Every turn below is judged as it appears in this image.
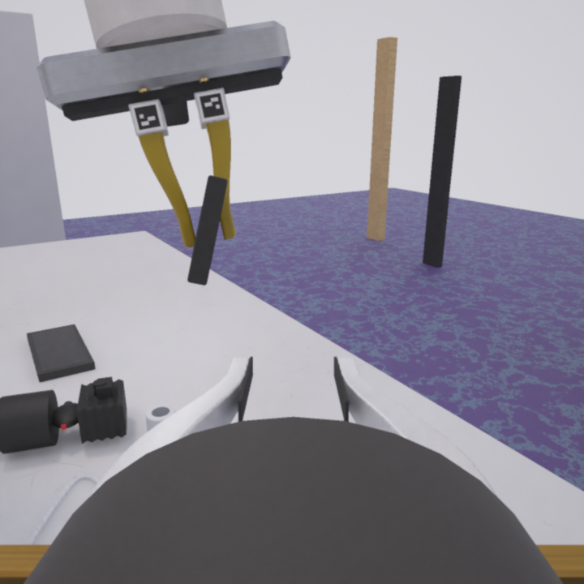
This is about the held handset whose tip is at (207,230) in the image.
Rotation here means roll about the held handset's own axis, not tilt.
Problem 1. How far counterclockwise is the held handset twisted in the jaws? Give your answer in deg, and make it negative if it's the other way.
-24.4
